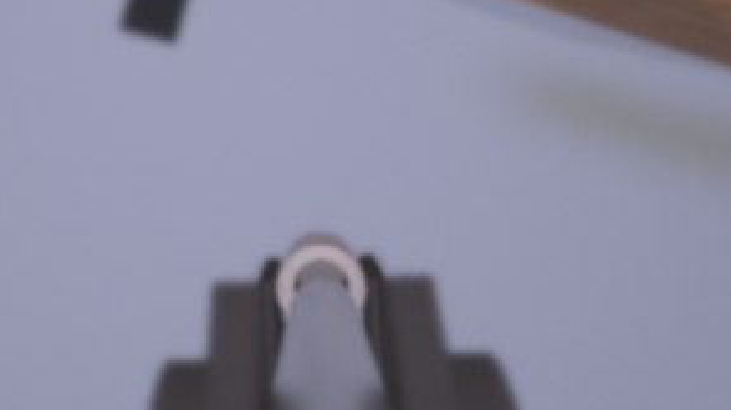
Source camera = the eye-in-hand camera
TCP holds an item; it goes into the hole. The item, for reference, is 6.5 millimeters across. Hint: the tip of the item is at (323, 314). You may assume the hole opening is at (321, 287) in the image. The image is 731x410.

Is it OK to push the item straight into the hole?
Yes. It's lined up and straight, so push it straight in.

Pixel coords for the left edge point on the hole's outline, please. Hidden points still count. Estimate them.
(293, 287)

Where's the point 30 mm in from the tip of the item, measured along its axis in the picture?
(327, 378)

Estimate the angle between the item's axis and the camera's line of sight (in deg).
8 degrees

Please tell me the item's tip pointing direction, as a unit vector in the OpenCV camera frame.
[0.11, 0.16, 0.98]

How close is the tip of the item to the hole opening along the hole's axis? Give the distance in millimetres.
Unclear from nearly end-on: roughly 15 to 28 mm. A side view would help.

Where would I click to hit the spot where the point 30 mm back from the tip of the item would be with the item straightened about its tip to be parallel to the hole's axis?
(327, 378)

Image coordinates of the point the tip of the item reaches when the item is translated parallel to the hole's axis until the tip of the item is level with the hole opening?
(321, 287)
